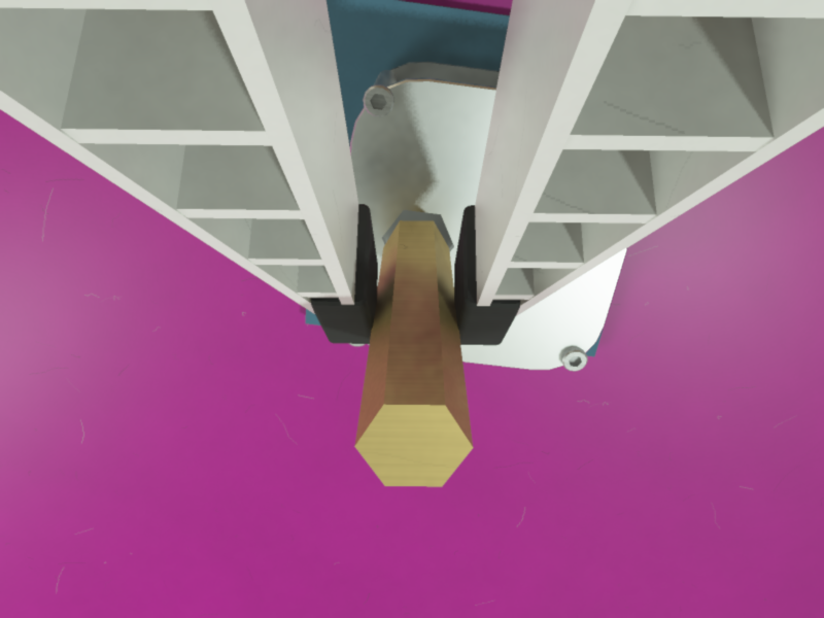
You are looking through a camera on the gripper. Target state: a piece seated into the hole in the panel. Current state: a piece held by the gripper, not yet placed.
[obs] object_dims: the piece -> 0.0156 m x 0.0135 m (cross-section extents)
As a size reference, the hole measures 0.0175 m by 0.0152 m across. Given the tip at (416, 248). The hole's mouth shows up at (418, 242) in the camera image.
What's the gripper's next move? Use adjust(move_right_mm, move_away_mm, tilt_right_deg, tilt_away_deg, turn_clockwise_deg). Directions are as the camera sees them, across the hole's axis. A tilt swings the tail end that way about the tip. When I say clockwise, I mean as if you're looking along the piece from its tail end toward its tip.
adjust(0.4, -0.4, -1, 1, 6)
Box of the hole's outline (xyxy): [383, 210, 452, 272]
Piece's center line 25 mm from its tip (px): (415, 293)
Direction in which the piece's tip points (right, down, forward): [0.00, -0.45, 0.89]
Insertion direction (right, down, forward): [0.02, -0.46, 0.89]
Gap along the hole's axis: 3 mm
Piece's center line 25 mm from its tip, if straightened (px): (414, 296)
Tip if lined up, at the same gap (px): (418, 246)
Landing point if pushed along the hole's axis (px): (416, 244)
